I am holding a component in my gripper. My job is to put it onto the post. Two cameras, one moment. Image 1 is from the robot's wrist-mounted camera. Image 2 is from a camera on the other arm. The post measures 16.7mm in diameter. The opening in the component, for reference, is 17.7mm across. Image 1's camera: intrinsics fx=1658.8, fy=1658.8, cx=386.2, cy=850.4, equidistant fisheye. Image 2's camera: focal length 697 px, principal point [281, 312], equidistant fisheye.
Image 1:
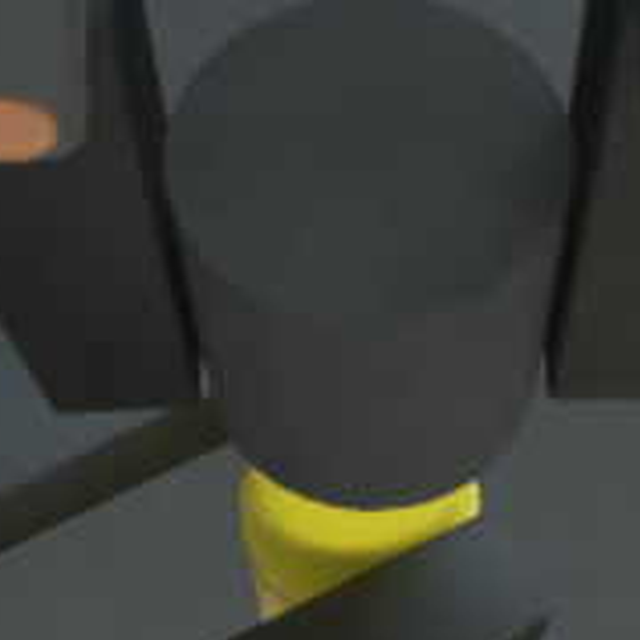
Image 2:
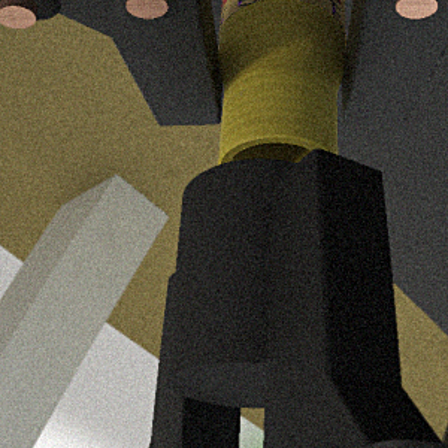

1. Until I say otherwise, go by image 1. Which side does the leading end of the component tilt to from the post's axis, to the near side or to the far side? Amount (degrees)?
0 degrees
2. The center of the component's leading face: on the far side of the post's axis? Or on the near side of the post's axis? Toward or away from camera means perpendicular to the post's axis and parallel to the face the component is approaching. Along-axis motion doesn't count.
near side
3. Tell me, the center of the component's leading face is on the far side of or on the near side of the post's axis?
near side
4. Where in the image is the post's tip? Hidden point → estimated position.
[354, 383]
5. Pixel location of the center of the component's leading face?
[373, 363]
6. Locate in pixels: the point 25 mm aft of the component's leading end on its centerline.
[368, 155]
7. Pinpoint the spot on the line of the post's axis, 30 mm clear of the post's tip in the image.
[343, 139]
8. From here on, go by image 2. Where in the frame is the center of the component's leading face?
[265, 202]
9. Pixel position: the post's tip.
[277, 170]
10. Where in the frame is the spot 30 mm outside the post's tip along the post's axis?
[271, 382]
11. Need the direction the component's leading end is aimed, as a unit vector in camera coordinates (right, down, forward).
[0.03, -0.94, 0.35]
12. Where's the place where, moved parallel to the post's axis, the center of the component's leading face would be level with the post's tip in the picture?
[266, 173]
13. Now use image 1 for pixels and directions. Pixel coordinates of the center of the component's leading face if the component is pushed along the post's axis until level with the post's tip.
[373, 395]
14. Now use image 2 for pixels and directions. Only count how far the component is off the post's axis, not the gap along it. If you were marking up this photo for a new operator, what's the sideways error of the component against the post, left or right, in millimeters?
Left, 1.5 mm
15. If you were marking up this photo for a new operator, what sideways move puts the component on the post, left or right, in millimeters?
Right, 1.5 mm
